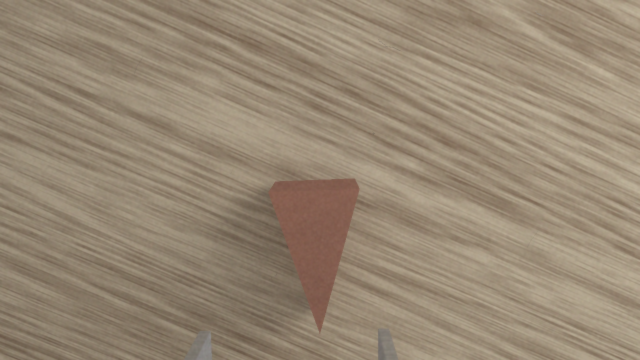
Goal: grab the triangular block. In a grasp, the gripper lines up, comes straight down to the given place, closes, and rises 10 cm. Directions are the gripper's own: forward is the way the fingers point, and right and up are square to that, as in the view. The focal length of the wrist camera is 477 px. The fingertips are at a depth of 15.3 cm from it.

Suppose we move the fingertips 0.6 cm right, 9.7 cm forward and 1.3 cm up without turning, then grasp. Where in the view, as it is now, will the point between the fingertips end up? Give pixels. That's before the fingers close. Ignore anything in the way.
[317, 239]

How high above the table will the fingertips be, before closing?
2.4 cm

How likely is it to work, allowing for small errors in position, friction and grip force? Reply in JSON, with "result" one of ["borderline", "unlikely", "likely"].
{"result": "likely"}

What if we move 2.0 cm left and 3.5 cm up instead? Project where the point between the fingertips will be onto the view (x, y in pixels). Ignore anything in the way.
[227, 253]

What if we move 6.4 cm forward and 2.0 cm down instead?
[304, 326]

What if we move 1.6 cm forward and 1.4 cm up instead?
[296, 298]

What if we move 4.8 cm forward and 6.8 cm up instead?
[297, 137]

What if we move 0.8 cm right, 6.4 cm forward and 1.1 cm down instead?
[321, 308]

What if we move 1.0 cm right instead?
[326, 358]
